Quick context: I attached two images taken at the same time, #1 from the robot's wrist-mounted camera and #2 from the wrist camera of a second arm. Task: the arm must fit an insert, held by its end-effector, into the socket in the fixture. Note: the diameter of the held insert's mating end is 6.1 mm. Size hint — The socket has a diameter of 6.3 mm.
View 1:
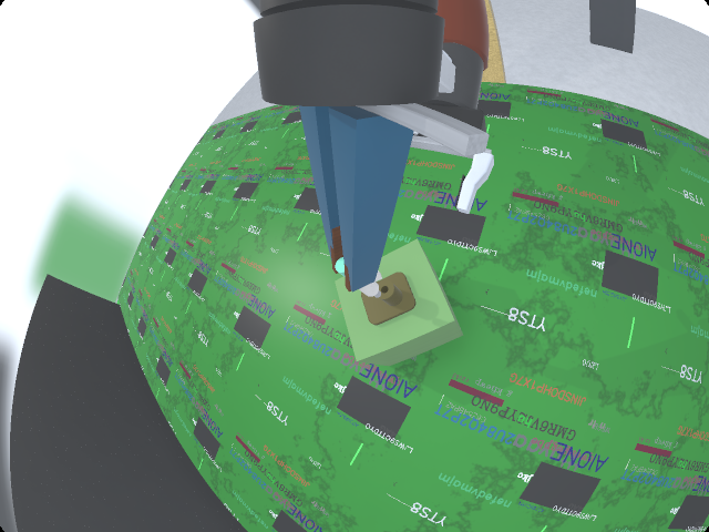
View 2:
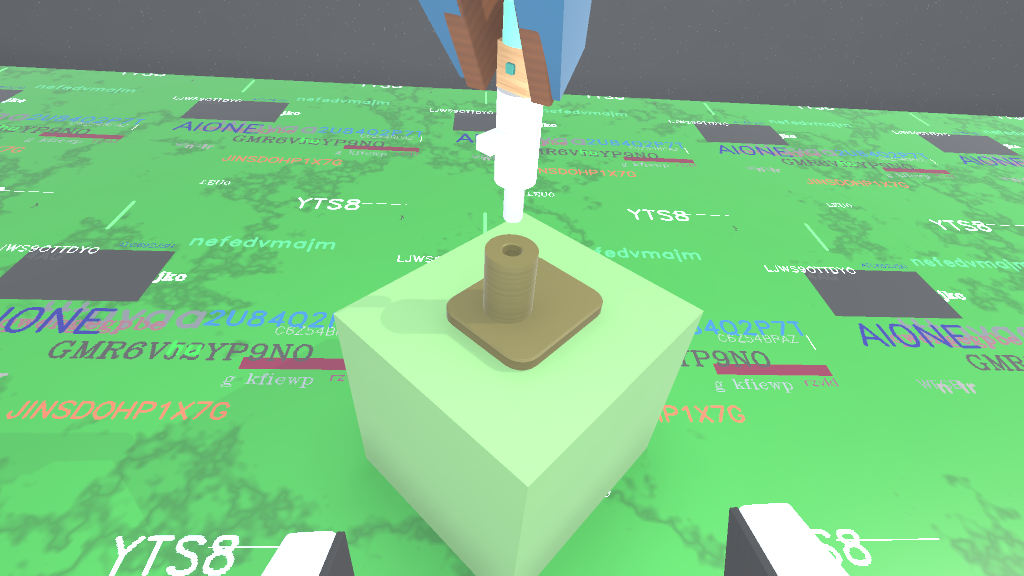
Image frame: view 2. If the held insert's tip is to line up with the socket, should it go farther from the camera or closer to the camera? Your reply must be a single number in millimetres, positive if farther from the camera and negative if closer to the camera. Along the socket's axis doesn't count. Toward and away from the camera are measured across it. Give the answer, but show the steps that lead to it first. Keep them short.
View 2: tip at x=512, y=218, socket at x=511, y=249
View 1: tip at x=377, y=294, socket at x=384, y=289
Let g be the gap along the axis, d the offset away from view 2's camera, and s the offset to the right in view 2
s ≈ -0.5 mm
In view 2 it looks 9.8 mm out along the axis: 0.81 g + 0.59 d = 9.8
In view 1 it looks 6.5 mm across the axis (down is positive): 0.97 d + 0.23 s = 6.5
Solving: g = 7.1 mm, d = 6.8 mm
So: -6.8
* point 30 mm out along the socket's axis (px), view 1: x=370, y=277
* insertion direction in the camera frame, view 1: [0.45, 0.37, 0.81]
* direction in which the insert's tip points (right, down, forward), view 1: [0.43, 0.39, 0.81]
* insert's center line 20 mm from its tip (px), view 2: x=516, y=159
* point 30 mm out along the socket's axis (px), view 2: x=518, y=160
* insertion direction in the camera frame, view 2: [-0.06, 0.75, 0.65]
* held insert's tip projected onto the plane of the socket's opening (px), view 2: x=511, y=237
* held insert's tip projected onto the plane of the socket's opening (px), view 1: x=381, y=296
